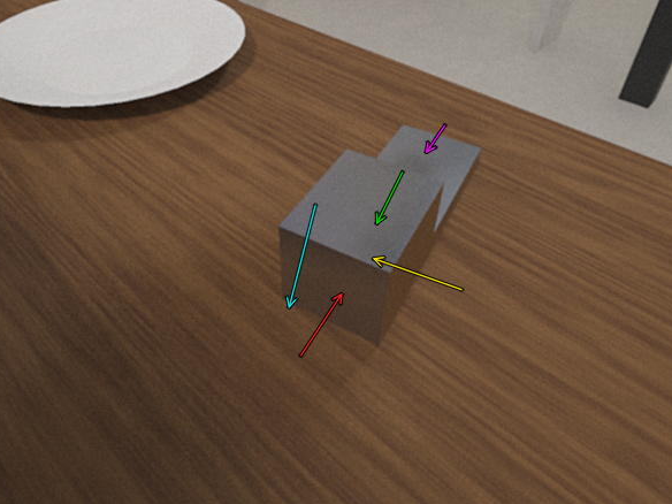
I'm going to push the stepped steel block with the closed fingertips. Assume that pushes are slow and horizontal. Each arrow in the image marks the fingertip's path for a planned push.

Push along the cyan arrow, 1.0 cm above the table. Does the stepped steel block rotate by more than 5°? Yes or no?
Yes

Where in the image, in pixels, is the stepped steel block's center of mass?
[380, 221]

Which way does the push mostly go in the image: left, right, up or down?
down

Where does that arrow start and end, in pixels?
From [315, 204] to [289, 306]
